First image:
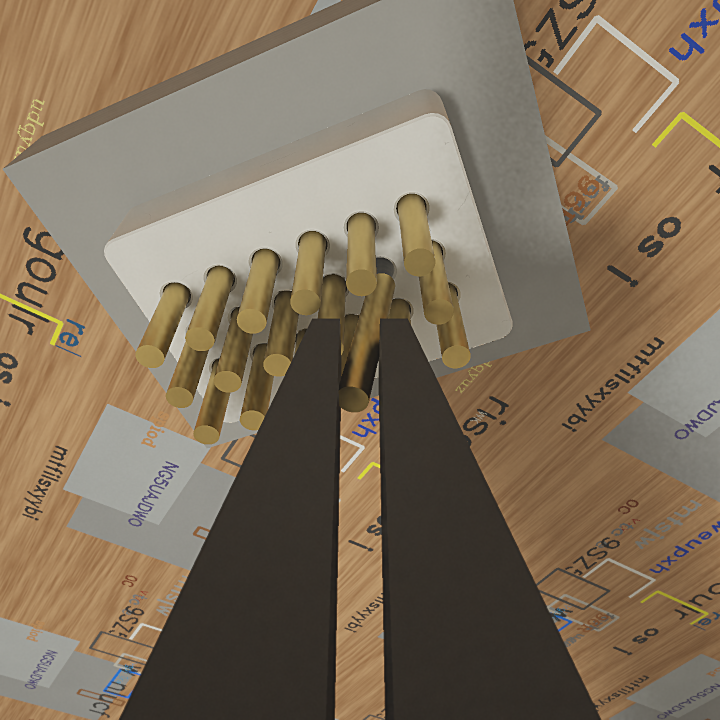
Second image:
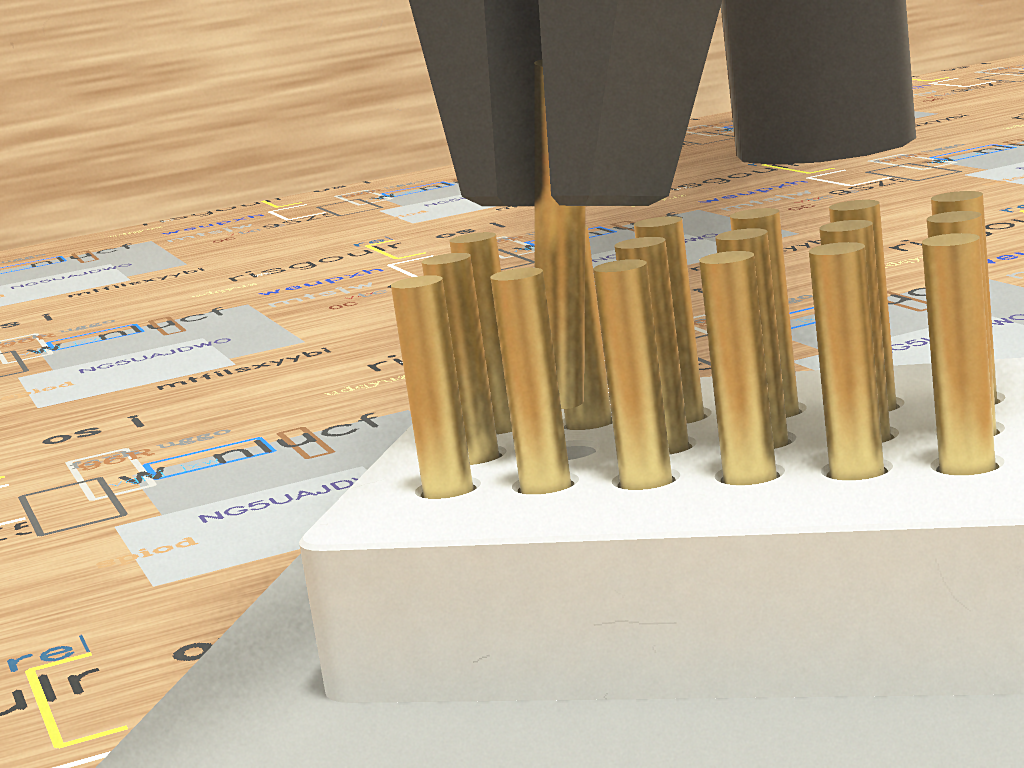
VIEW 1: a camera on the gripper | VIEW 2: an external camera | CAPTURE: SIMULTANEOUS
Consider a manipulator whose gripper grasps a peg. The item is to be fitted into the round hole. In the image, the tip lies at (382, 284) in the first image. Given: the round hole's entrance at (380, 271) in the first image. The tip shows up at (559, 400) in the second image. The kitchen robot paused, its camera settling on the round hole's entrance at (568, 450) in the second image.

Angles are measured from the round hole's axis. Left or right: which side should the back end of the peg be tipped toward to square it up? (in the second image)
Left
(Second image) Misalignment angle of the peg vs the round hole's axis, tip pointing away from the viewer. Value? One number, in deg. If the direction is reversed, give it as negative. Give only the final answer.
5
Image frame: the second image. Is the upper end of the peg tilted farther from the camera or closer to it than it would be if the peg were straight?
closer
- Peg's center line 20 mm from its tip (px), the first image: (369, 331)
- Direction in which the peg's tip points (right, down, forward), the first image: [0.16, -0.59, 0.80]
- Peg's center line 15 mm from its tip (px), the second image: (559, 286)
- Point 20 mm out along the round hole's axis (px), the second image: (547, 297)
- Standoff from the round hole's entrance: 6.6 mm
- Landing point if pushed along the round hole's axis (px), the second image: (566, 449)
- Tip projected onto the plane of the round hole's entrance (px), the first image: (381, 271)
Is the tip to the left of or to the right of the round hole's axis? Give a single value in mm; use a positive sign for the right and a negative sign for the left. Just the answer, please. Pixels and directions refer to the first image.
0.3
